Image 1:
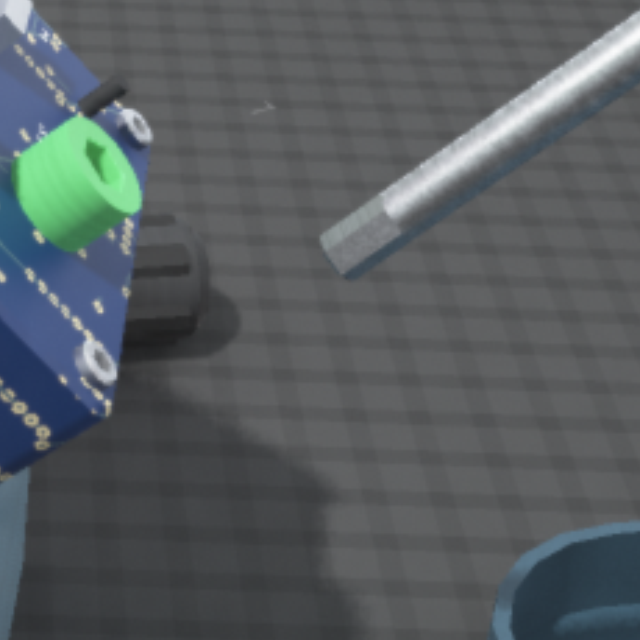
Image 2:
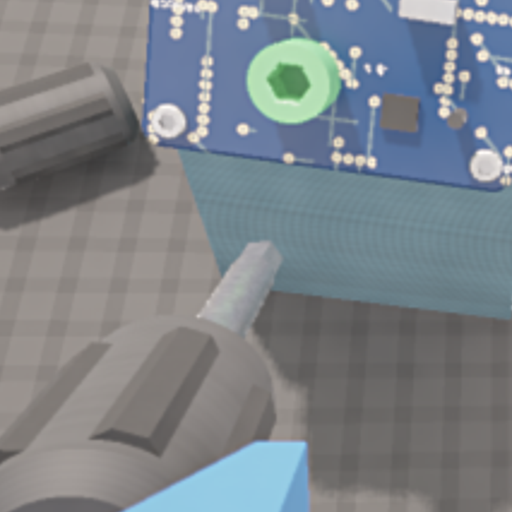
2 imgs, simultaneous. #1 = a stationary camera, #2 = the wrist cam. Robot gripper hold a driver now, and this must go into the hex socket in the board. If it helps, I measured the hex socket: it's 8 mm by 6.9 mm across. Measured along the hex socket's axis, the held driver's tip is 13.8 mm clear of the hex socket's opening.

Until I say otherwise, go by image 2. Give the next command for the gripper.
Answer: Tilt the driver's back end 6.1° left, pivoting on its tip. Roll it 9.1° clockwise, as seen from its back end. Shift the driver 3.4 mm right and 29.3 mm up in the image. Then guide it straight in.
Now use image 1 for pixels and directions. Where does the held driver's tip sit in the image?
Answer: (333, 260)
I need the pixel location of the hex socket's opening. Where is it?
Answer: (104, 164)
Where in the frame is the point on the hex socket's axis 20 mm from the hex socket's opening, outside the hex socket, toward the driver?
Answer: (228, 79)
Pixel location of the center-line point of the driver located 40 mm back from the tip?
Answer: (595, 78)
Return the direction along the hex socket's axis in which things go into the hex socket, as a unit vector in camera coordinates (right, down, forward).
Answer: [-0.73, 0.52, 0.44]
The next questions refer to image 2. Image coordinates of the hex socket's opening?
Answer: (288, 83)
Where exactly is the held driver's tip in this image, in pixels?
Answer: (262, 258)
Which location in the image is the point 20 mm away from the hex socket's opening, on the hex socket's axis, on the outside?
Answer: (257, 97)
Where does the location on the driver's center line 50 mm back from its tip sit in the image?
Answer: (198, 365)
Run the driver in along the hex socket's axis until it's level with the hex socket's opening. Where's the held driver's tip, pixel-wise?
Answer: (282, 238)
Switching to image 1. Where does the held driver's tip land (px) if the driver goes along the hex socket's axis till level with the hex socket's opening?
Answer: (249, 314)
